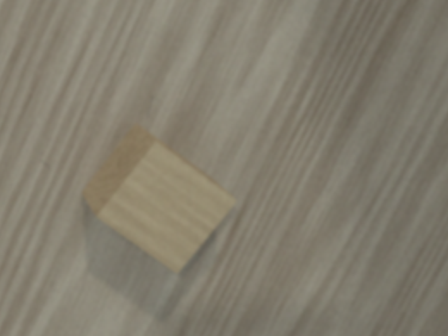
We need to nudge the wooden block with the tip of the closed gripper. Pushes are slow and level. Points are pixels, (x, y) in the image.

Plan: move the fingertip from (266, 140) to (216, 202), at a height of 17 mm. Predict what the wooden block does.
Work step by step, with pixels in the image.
In the image, it goes mostly down.
The center of mass is at (156, 196). Projected to the push's height, it's at (159, 199).
The push's line passes right of the center of mass.
Pushing down, right of the center of mass, turns it clockwise.
Answer: It slides, and turns clockwise by about 20° (seen from above).
